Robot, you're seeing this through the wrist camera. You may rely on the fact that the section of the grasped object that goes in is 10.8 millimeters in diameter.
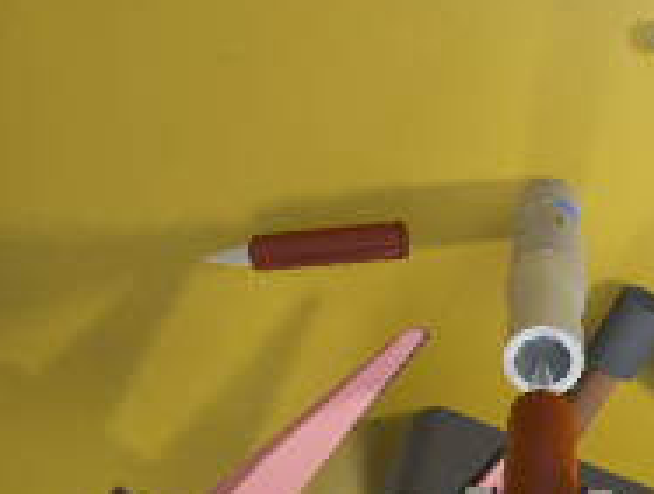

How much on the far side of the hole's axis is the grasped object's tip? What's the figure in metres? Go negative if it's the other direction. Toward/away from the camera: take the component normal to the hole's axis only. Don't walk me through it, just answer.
0.0013
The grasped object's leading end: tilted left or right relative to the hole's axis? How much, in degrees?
0.0°
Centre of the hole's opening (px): (543, 362)
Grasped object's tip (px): (542, 366)
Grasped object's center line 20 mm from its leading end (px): (541, 410)
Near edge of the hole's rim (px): (544, 336)
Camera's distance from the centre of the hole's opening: 20.1 cm
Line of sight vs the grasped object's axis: 29.5°
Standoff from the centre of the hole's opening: 0.0002 m
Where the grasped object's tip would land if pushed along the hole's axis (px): (542, 366)
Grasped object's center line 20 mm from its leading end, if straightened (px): (541, 410)
